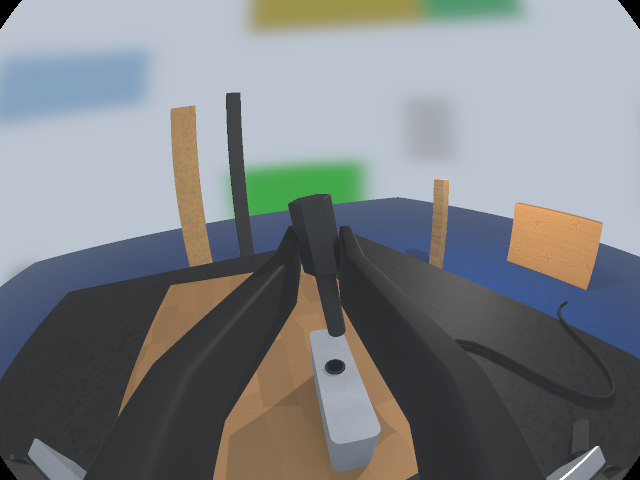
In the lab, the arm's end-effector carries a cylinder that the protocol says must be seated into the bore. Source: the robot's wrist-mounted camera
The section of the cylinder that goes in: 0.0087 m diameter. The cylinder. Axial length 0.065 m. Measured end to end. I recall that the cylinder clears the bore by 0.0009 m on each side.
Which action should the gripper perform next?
Tilt the cylinder's top 8° right and 3° farther from the camera, pivoting on its leading end. Shift the cylinder 0.001 m left and 0.015 m farther from the camera. Then slide it straight in.

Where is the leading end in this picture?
(337, 330)

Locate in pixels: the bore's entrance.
(335, 365)

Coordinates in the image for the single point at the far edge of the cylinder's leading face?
(336, 325)

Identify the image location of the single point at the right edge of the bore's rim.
(343, 365)

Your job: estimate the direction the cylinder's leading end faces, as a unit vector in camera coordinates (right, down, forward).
[0.19, 0.92, 0.34]

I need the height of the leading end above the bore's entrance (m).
0.042 m

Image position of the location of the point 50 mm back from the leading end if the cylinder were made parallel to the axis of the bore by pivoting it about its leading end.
(333, 231)

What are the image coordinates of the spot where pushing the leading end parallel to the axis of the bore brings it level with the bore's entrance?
(338, 383)
